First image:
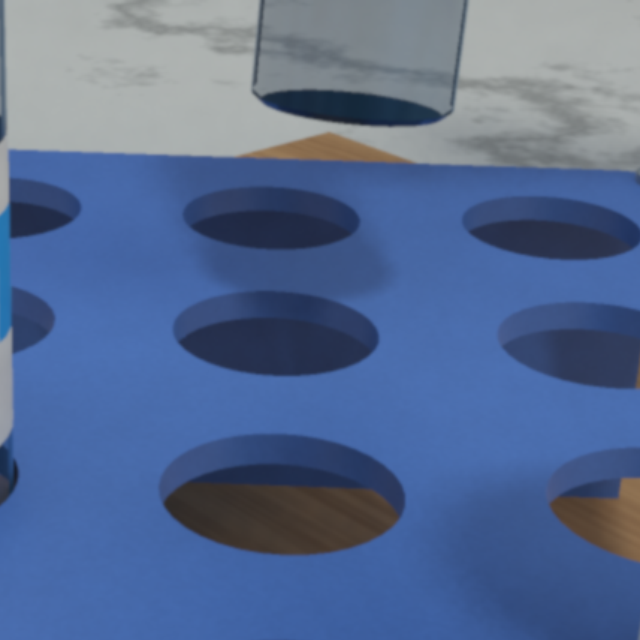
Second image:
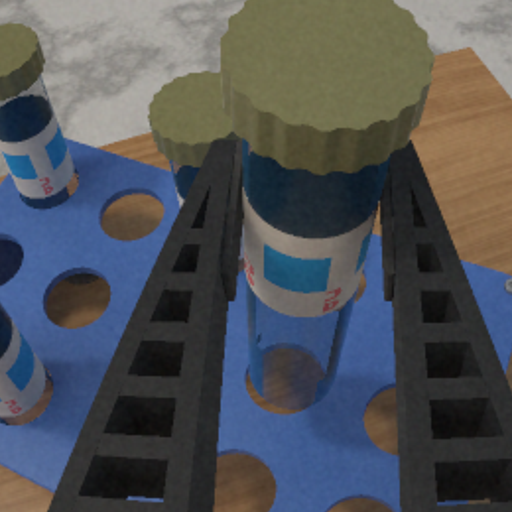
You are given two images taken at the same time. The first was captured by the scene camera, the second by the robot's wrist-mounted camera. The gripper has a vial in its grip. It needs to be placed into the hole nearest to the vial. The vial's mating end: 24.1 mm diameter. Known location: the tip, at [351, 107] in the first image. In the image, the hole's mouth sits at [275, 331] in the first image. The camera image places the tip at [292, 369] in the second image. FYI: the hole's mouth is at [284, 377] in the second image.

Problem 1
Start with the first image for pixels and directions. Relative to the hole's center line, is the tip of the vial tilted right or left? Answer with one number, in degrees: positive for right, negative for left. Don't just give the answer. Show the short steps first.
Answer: Tip at [351, 107]
10 mm back along its center line: [361, 22]
If it were straight, that would be at [357, 23]
The difference has a component of 3.9 px right
At about 8.62 px/mm, that's 3.9 / 8.62 = 0.5 mm
Its top leans asin(0.5 / 10) = 3° that way, so its tip points left
=> -3
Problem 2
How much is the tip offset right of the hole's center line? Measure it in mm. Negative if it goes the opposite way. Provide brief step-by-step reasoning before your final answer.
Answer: Tip at [351, 107], hole at [275, 331]
Gap along the axis ≈ 26.2 mm
Pushed straight in, it lands at [336, 310]
Its miss has a component of 59.6 px right
Scale that way ≈ 8.12 px/mm
Offset = 59.6 / 8.12 = 7.3 mm
=> 7.3
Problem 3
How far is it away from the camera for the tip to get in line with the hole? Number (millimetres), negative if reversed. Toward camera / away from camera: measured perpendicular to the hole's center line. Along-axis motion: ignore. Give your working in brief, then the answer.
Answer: The first image: tip at [351, 107], hole at [275, 331]
The second image: tip at [292, 369], hole at [284, 377]
Let g be the gap along the axis, d the offset away from the first image's camera, and s the offset to the right in the first image
s ≈ 7.3 mm
In the first image it looks 26.9 mm out along the axis: 0.91 g + 0.41 d - 0.01 s = 26.9
In the second image it looks 2.4 mm across the axis (right is positive): 0.84 d - 0.54 s = 2.4
Solving: g = 26.2 mm, d = 7.6 mm
=> -7.6
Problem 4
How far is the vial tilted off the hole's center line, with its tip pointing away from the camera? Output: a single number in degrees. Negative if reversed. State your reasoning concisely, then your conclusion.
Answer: If it were straight, the vial would be seen about 73° from end-on
It's seen about 80° from end-on
Its top leans 80 - 73 = 7° farther from the camera, so its tip points closer to the camera
=> -7
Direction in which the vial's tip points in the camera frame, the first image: [-0.08, 0.93, 0.35]
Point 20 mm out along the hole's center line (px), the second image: [280, 348]
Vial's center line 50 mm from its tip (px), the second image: [300, 288]
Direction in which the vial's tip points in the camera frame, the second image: [-0.11, 0.58, 0.81]
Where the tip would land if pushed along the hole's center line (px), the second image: [296, 406]
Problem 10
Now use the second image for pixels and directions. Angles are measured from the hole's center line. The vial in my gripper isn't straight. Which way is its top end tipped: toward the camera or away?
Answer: Toward the camera.
